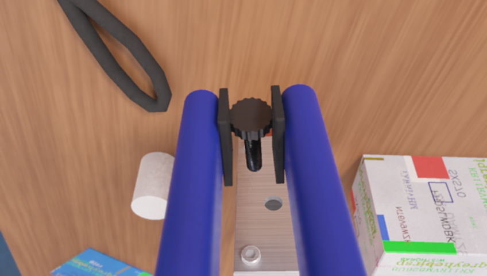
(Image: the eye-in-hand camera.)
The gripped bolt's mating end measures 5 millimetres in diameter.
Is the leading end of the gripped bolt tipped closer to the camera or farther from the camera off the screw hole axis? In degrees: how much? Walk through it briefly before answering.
If it were straight, the gripped bolt would be seen about 40° from end-on
It's seen about 32° from end-on
Its tail end leans 40 - 32 = 8° closer to the camera, so its leading end points farther from the camera
=> 8° farther
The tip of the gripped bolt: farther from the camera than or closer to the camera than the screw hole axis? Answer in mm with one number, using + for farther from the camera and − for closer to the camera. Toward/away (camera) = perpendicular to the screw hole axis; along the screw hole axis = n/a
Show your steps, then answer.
Leading end at [254, 165], screw hole at [273, 202]
Gap along the axis ≈ 22.1 mm
Pushed straight in, it lands at [256, 206]
Its miss has a component of 2.8 px closer to the camera
Scale that way ≈ 2.38 px/mm
Offset = 2.8 / 2.38 = 1.2 mm
=> -1.2
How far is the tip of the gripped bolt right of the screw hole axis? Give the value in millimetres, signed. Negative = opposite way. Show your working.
Leading end at [254, 165], screw hole at [273, 202]
Gap along the axis ≈ 22.1 mm
Pushed straight in, it lands at [256, 206]
Its miss has a component of 16.6 px left
Scale that way ≈ 2.87 px/mm
Offset = 16.6 / 2.87 = 5.8 mm
=> -5.8
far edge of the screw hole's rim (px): [273, 195]
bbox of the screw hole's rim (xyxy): [264, 195, 282, 210]
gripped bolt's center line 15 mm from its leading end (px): [252, 137]
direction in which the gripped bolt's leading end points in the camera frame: [0.07, 0.58, 0.81]
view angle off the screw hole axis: 35°
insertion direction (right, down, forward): [0.06, 0.68, 0.73]
